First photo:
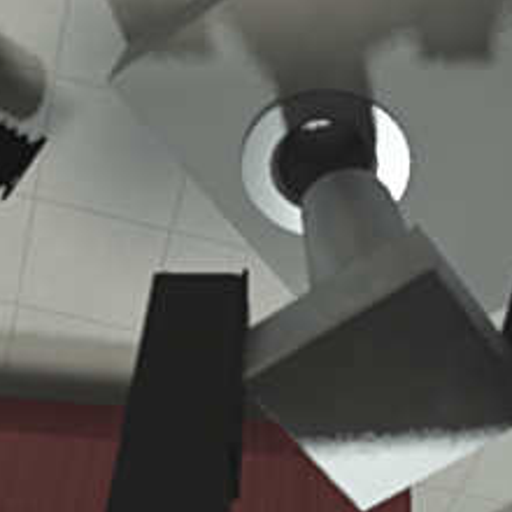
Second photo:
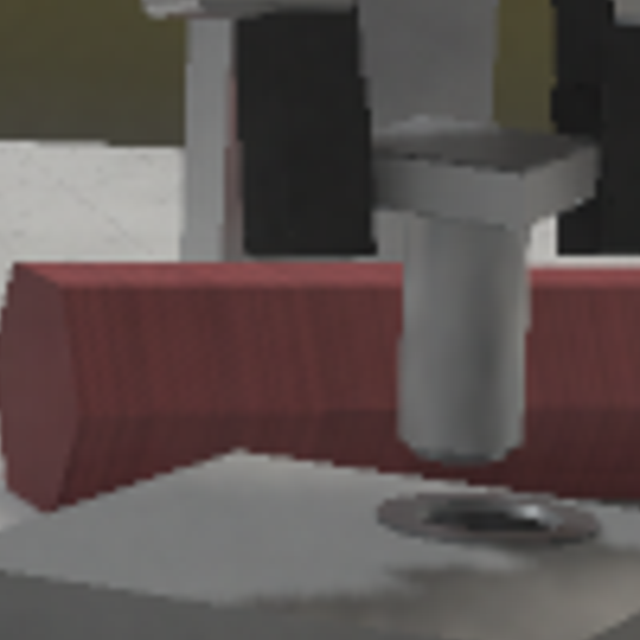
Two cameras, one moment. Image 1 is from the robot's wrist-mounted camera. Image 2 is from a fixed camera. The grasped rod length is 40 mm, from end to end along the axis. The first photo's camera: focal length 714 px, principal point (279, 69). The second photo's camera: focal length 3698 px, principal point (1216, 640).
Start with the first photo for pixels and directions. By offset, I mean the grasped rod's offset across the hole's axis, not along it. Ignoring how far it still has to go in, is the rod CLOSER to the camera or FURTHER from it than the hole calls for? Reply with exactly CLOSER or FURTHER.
FURTHER
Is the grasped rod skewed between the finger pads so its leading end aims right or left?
left
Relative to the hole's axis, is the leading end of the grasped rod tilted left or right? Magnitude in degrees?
left, 3.7°
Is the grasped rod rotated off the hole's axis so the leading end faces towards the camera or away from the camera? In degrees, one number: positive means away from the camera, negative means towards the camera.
2.7
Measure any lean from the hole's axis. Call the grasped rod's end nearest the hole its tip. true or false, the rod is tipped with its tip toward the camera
false
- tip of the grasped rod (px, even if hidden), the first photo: (346, 205)
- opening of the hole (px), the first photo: (324, 167)
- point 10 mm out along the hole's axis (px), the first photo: (327, 200)
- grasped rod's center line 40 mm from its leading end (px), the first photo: (394, 395)
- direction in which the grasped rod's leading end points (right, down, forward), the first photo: [-0.04, -0.34, 0.94]
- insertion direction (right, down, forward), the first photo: [0.02, -0.40, 0.92]
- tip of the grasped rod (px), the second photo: (460, 451)
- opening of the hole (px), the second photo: (488, 515)
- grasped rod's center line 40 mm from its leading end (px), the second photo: (470, 144)
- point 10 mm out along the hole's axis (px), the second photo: (492, 440)
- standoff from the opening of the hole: 8.1 mm
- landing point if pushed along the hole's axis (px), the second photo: (456, 513)
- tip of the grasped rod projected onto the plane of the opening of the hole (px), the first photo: (343, 178)
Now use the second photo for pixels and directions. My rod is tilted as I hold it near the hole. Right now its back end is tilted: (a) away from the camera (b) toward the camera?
b
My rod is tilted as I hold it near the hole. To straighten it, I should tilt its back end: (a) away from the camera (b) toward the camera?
a
